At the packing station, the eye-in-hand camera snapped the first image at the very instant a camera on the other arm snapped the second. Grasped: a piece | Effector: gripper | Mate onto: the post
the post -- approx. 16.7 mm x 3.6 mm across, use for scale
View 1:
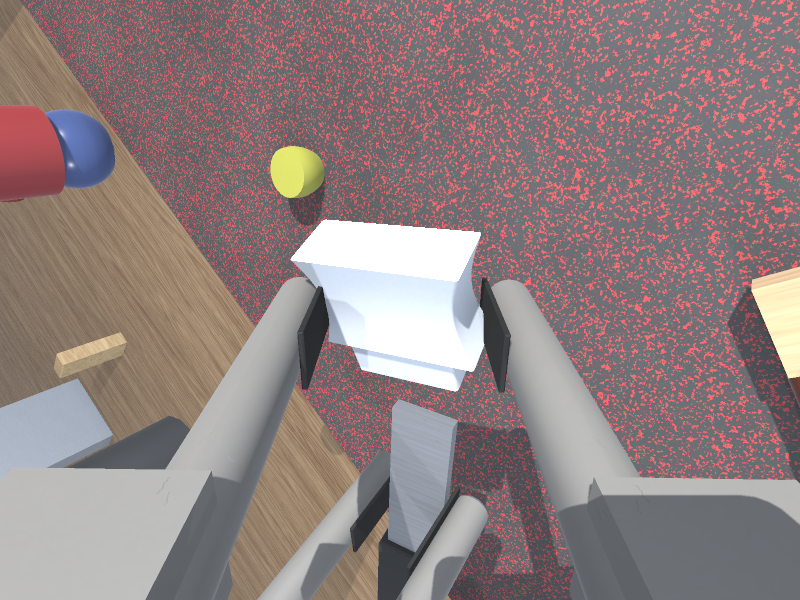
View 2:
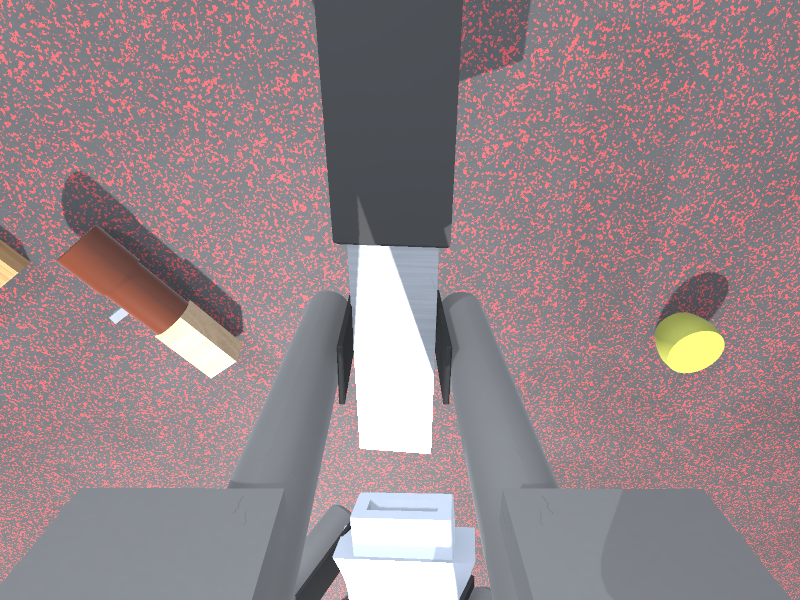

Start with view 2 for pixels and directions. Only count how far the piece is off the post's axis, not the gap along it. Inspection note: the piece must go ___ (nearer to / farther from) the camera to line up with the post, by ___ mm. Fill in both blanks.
Farther from, 3.2 mm

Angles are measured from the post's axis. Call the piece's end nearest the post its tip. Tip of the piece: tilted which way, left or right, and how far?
4° to the left

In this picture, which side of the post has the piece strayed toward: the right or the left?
It has strayed toward the right.

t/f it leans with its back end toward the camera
true

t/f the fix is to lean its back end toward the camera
false

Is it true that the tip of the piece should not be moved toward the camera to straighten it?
No
